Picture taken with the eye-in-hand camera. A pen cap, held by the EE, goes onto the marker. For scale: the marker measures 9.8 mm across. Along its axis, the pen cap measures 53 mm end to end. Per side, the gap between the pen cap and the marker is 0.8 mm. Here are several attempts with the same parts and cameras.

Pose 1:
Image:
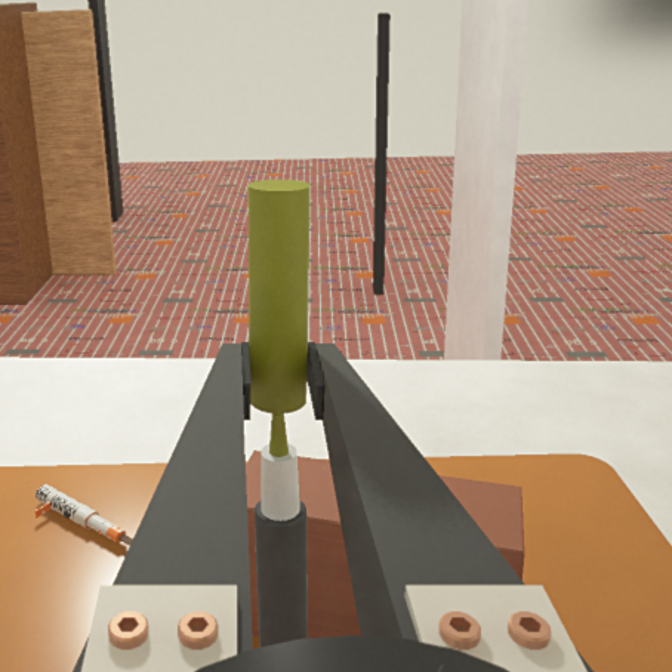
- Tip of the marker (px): [277, 412]
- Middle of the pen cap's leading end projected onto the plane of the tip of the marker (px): [278, 410]

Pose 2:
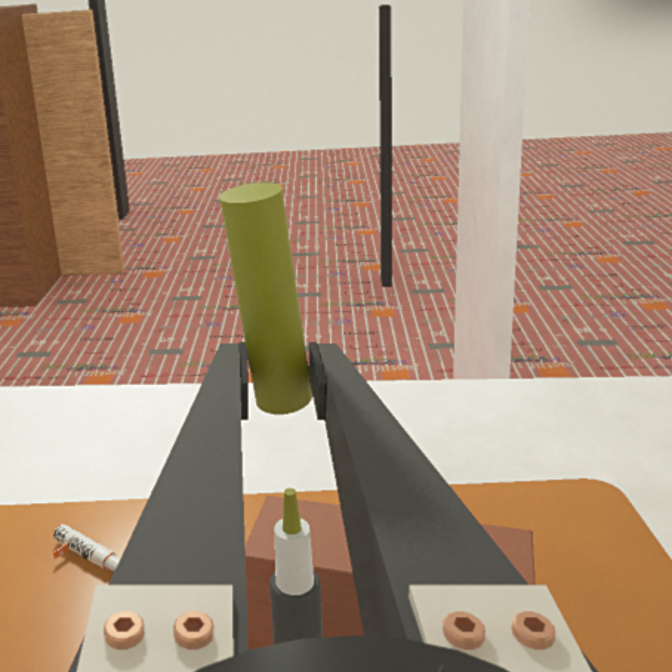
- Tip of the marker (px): [289, 491]
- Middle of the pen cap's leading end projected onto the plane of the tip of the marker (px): [288, 479]

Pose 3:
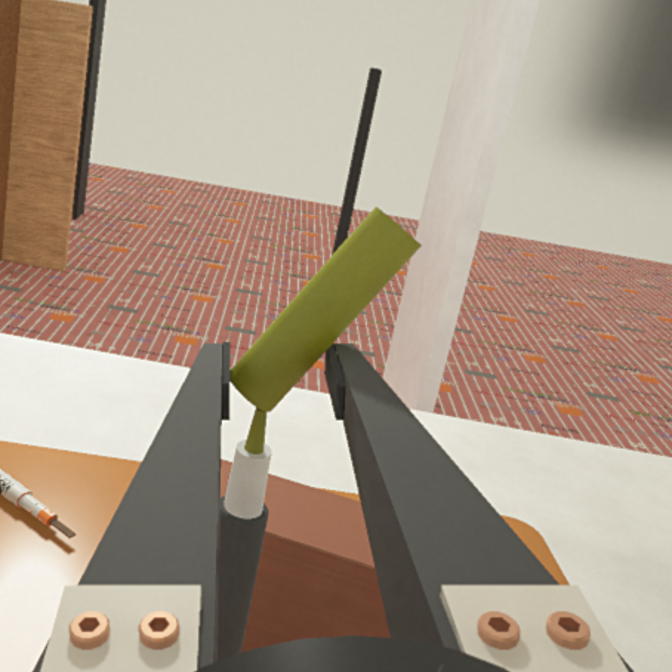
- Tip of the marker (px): [261, 408]
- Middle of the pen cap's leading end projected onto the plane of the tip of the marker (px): [246, 406]

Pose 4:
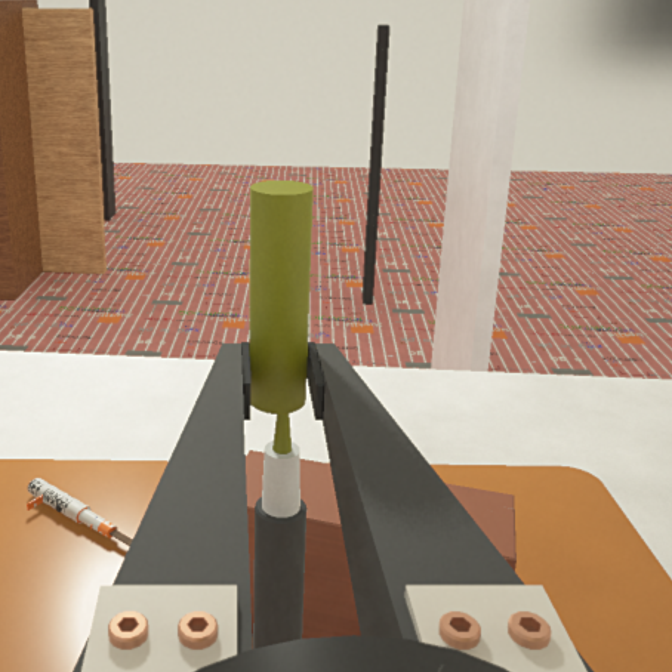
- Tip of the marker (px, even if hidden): [283, 409]
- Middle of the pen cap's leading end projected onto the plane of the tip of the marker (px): [277, 411]

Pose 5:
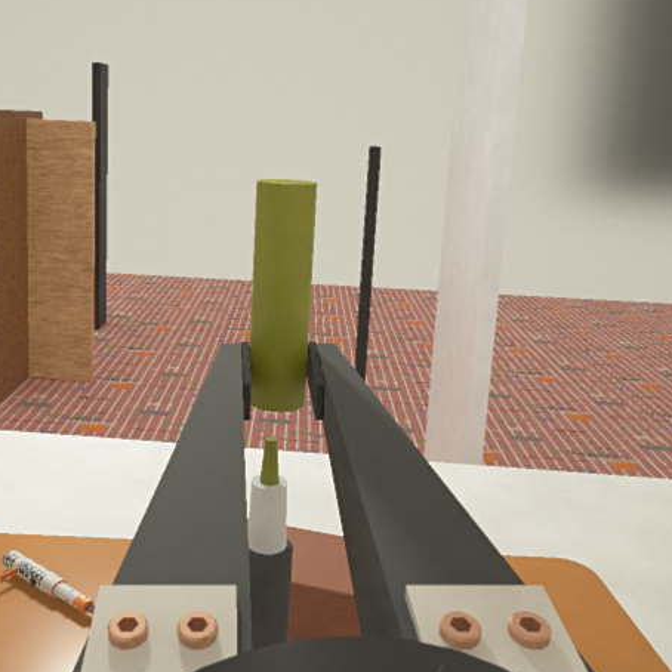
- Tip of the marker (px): [271, 438]
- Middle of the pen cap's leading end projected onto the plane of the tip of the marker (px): [274, 438]
